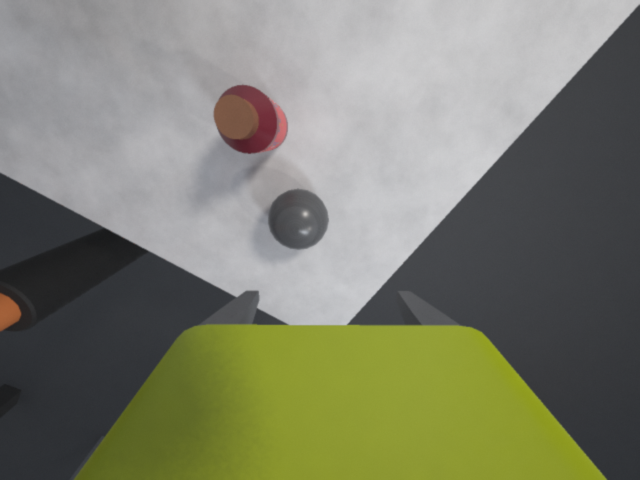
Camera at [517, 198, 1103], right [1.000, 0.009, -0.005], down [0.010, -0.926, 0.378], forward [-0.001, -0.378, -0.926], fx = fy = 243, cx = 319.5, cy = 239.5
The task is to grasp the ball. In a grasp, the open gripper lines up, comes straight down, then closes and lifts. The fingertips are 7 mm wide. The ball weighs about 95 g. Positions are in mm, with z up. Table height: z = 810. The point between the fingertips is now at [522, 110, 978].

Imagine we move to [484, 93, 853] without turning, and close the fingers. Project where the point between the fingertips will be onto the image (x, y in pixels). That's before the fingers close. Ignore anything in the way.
[290, 241]

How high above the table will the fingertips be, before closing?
43 mm

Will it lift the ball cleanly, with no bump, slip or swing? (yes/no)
no

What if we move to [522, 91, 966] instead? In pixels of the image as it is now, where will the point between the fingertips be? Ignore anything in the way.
[326, 308]

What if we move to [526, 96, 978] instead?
[333, 314]
